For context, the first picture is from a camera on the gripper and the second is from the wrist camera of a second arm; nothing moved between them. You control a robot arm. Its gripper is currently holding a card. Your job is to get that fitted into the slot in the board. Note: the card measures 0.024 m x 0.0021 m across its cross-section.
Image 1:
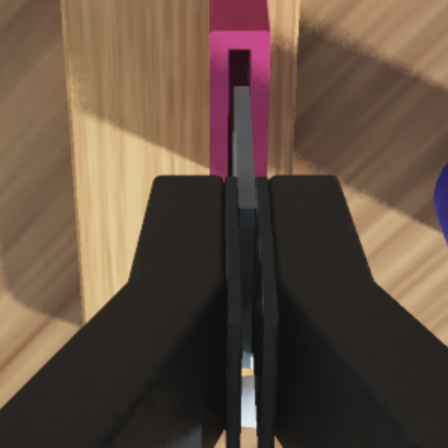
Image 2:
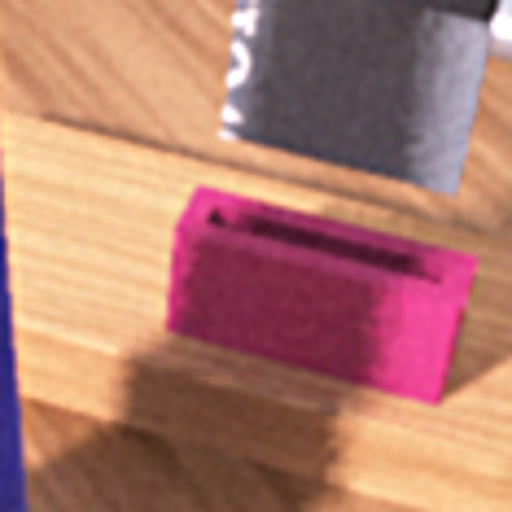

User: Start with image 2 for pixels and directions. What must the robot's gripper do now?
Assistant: It's lined up and straight, so slide it straight in.
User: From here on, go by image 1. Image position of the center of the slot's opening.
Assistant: x=238, y=127
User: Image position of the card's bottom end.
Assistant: x=240, y=162
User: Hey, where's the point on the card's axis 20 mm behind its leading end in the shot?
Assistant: x=243, y=238
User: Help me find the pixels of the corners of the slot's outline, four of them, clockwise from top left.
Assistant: x=228, y=49, x=251, y=49, x=248, y=199, x=227, y=199
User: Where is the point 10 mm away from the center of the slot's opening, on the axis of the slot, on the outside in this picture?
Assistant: x=240, y=160
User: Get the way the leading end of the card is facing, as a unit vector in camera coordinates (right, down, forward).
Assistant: [0.00, -0.56, 0.83]
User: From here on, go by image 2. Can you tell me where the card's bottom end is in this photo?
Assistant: x=339, y=161
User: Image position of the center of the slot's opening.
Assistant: x=325, y=243
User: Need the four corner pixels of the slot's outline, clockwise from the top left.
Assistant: x=214, y=204, x=448, y=265, x=441, y=284, x=205, y=222
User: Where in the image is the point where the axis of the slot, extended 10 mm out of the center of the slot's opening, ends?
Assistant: x=338, y=165
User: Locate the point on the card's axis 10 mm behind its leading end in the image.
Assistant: x=353, y=77
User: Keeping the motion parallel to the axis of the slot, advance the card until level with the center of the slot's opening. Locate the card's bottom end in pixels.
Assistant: x=325, y=243
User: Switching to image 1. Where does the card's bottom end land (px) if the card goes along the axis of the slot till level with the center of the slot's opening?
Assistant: x=238, y=127
